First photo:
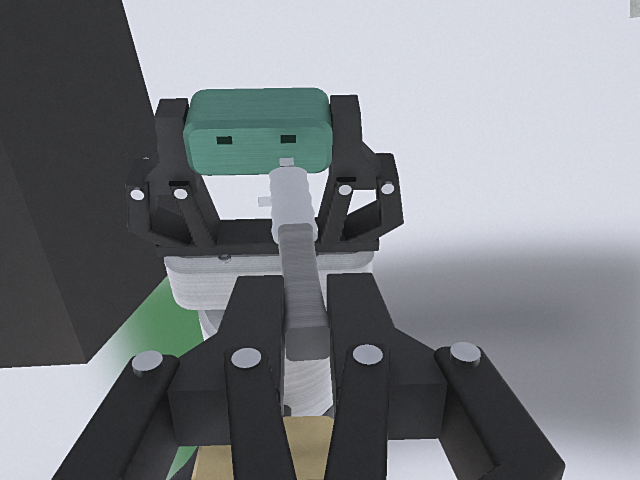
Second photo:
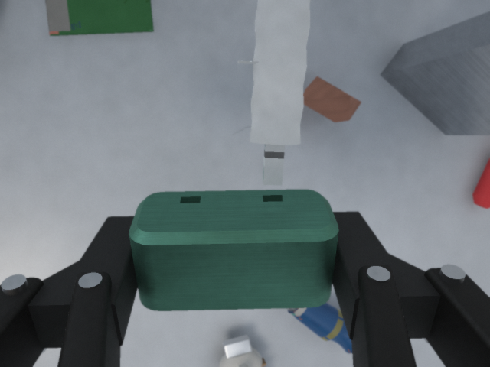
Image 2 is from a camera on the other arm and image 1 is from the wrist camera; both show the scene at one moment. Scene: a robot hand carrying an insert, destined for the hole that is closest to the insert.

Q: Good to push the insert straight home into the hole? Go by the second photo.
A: No. Swing the insert's rear end 13 degrees towards the camera, pivoting on its leading end. Shift the insert 4.0 mm away from the camera. Then slide it straight in.
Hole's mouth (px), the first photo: [288, 139]
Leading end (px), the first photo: [286, 161]
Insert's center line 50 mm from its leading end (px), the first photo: [296, 245]
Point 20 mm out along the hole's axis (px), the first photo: [288, 178]
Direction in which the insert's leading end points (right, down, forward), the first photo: [-0.09, -0.51, 0.86]
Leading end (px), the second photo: [272, 183]
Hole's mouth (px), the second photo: [272, 198]
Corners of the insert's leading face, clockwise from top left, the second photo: [262, 181], [280, 182], [282, 185], [263, 184]
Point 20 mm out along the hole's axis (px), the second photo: [275, 120]
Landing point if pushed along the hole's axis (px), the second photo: [271, 207]
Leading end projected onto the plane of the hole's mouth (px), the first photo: [286, 149]

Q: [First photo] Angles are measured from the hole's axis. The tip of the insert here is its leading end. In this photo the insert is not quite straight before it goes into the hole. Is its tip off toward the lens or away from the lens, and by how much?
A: Away from the lens, 13°

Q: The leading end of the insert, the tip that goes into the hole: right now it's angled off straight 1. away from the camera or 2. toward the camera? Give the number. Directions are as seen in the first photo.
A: 1
